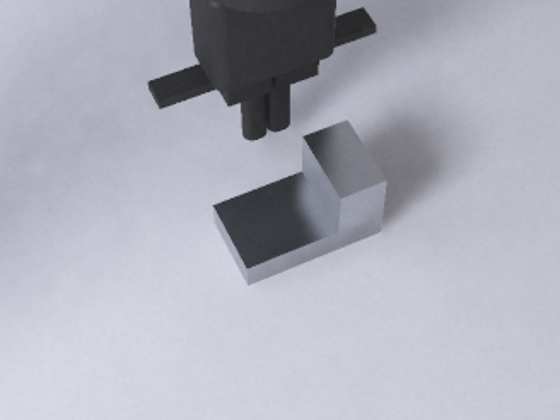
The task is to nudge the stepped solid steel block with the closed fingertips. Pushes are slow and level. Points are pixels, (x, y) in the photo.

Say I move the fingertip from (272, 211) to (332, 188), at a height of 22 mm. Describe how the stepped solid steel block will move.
It slides along with almost no turn.

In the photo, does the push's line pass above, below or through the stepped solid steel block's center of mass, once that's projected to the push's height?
Through it

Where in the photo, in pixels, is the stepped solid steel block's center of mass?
(314, 202)

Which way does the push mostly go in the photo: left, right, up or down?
right
